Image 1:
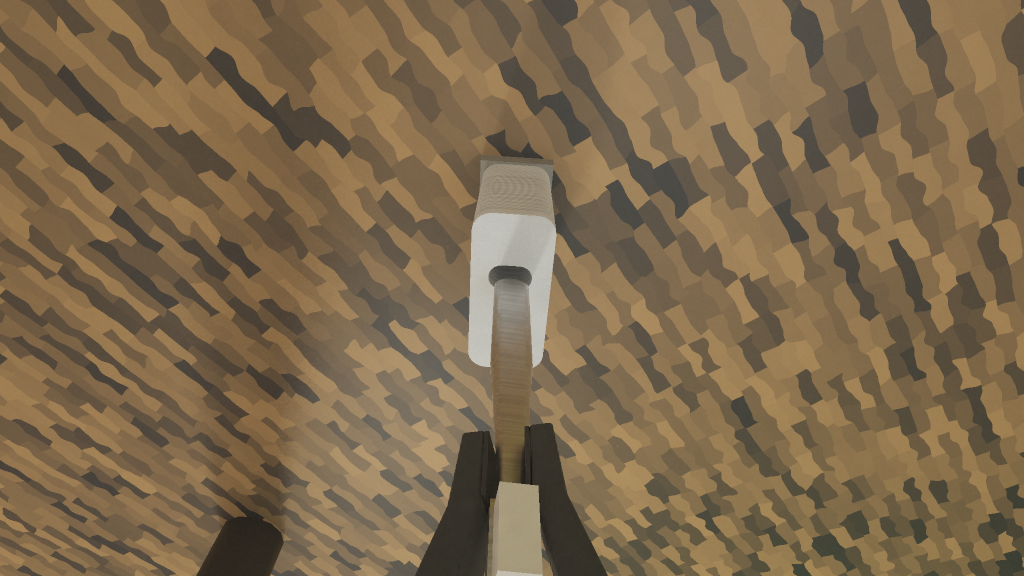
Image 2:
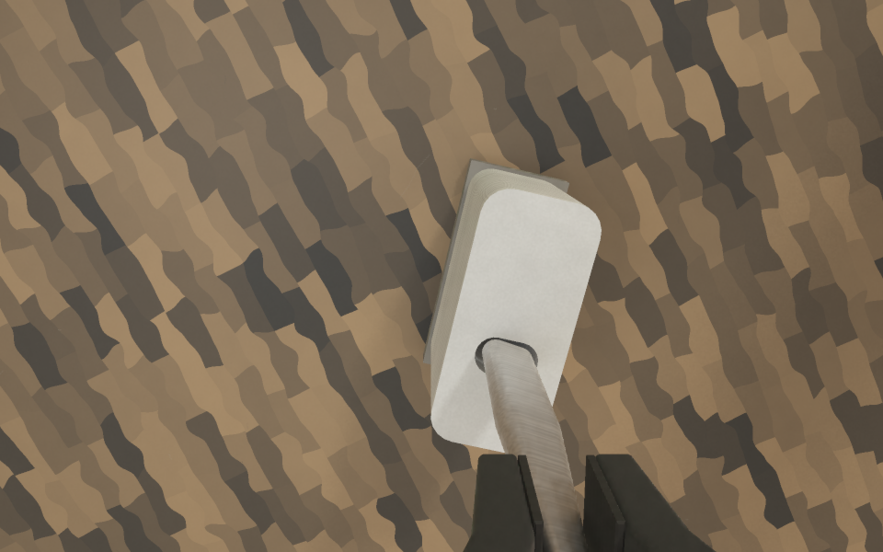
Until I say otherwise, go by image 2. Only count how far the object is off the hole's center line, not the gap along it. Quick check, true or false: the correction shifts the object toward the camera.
False
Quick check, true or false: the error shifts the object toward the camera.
True
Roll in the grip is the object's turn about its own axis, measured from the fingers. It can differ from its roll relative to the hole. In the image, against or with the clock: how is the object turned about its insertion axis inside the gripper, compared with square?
with the clock
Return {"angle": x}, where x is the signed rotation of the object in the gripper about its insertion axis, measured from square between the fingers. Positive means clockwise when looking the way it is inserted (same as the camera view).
{"angle": 19}
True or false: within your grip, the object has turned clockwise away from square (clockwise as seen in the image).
True
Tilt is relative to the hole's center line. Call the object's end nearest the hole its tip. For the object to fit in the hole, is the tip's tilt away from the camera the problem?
Yes
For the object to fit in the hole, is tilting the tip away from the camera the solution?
No
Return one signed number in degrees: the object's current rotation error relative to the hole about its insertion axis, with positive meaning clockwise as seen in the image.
6
